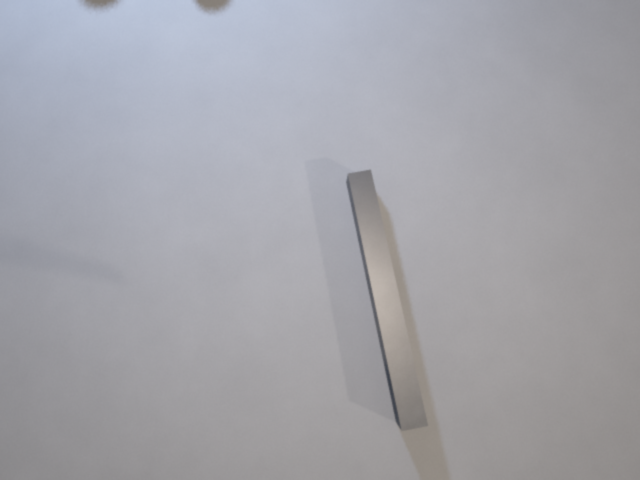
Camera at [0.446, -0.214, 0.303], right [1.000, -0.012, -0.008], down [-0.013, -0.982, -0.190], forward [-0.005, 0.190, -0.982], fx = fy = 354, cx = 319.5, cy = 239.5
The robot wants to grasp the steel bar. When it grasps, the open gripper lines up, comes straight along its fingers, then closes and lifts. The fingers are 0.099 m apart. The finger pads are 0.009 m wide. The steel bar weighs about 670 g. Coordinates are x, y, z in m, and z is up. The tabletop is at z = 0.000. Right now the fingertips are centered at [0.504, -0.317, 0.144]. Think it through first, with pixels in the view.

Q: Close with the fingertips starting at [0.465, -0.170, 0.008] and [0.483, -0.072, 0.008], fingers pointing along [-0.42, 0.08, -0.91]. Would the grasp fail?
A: Open fingertips: [343, 254] and [361, 146]
Their height above the table: 0.008 m
Way in: clear.
The fingers overlap it by 0.017 m from their tips.
They meet a corner or a slope.
That's too steep for friction to hold.
Answer: Yes.
